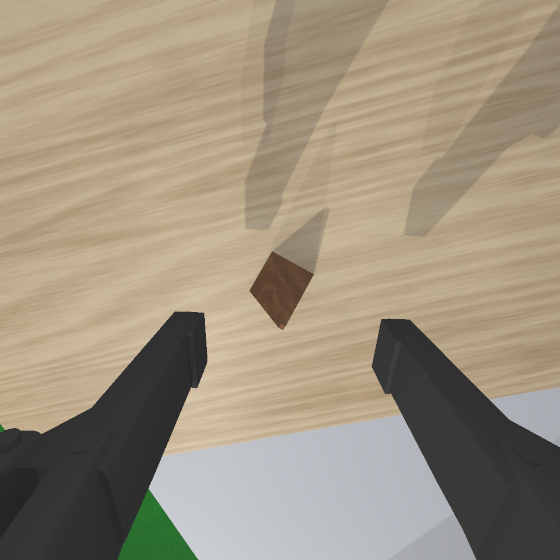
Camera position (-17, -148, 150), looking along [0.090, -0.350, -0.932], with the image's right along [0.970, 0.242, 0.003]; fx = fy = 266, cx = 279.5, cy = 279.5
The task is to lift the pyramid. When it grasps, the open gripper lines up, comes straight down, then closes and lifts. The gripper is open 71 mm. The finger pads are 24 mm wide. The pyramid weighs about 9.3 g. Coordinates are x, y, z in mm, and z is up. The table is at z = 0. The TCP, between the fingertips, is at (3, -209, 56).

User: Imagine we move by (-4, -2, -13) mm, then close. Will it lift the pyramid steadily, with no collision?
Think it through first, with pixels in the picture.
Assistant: Open fingertips: (203, 324) and (355, 329)
Their height above the table: 43 mm
Way in: clear.
The fingers overlap it by 9 mm from their tips.
Width at the pads: 7 mm
Once gripped, the pads press on it about 20° from head-on.
Weight: about 9.3 g
Center of mass: (281, 291), 0 mm horizontally from the middle of where it's gripped
The pads can hold that.
Answer: Yes

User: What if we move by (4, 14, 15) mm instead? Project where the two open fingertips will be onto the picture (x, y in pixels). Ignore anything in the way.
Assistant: (213, 332) and (415, 338)

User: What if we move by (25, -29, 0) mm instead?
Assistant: (251, 400) and (403, 404)

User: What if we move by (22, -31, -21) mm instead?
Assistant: (248, 371) and (379, 375)

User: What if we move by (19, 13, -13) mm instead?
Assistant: (260, 306) and (415, 312)

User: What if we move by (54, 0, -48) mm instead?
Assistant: (315, 311) and (432, 315)

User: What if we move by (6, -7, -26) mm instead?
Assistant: (229, 323) and (365, 327)
